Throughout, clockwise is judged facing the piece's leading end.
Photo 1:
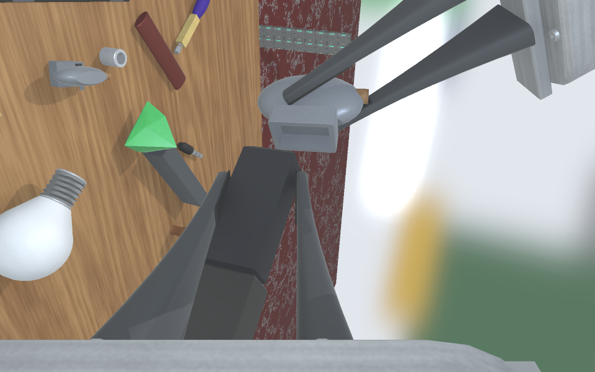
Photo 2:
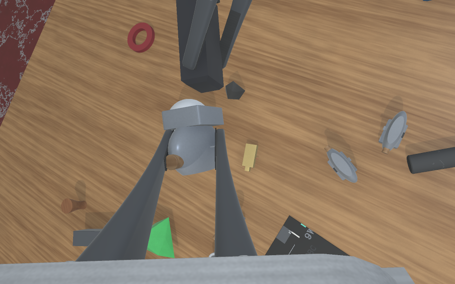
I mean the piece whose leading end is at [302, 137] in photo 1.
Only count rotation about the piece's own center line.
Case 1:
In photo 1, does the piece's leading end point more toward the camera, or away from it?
toward

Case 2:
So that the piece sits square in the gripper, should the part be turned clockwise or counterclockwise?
counterclockwise

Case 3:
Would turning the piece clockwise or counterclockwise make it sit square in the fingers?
counterclockwise
